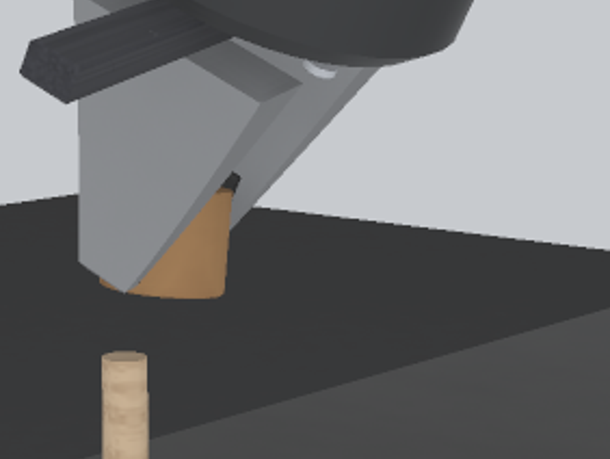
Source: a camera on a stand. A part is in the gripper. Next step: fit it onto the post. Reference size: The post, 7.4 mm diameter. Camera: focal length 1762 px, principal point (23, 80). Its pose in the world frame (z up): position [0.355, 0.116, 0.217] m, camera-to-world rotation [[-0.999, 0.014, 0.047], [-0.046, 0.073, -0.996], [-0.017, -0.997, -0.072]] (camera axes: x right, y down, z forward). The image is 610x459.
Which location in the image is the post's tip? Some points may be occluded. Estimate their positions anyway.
(124, 356)

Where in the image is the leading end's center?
(161, 288)

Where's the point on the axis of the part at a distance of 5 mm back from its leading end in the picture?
(163, 258)

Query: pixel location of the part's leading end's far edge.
(160, 279)

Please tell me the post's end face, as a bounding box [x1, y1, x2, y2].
[101, 351, 147, 362]

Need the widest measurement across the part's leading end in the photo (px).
124

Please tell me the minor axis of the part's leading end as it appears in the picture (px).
18

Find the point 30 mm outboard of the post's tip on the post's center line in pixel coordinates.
(122, 173)

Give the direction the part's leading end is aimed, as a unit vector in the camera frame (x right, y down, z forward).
[-0.08, 1.00, 0.03]

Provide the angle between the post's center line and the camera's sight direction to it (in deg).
77

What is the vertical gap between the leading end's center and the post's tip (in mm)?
9.0

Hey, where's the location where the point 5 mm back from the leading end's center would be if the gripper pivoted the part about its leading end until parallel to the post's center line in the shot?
(161, 259)

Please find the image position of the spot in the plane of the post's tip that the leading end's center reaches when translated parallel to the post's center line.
(162, 340)

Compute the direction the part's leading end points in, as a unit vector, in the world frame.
[0.09, 0.05, -0.99]

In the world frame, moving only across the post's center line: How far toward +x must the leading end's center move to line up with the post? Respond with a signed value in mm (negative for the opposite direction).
6.5

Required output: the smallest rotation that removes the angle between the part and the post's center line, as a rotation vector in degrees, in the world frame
[-3, 5, 0]

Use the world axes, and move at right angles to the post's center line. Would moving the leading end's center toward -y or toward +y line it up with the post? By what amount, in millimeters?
11.6 mm +y

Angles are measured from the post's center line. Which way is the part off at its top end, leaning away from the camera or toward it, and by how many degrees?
Away from the camera, 3°

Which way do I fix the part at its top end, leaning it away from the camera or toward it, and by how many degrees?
Toward the camera, 3°

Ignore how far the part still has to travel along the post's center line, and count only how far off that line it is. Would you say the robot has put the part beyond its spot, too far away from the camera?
Yes

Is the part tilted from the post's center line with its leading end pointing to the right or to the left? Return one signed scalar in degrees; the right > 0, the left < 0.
-5

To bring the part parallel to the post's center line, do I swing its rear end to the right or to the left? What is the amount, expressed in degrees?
5° left

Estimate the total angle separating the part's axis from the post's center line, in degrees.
6
